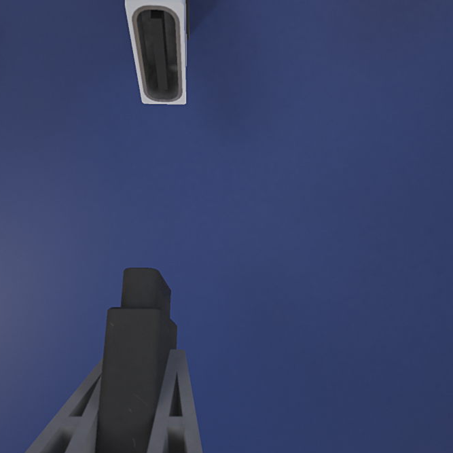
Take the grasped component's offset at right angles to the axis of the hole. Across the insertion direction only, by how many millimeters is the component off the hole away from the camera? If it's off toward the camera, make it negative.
+21.9 mm
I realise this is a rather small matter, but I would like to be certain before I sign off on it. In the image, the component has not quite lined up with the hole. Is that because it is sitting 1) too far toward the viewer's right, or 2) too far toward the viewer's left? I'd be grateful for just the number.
2
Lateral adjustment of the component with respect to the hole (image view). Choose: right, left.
Right
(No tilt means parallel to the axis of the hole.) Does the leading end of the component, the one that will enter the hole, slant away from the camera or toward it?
toward
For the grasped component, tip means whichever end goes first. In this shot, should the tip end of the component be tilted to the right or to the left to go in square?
It should be tilted to the left.
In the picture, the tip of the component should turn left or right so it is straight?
left
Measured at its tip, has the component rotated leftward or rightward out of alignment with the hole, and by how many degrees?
Rightward, 1.6°
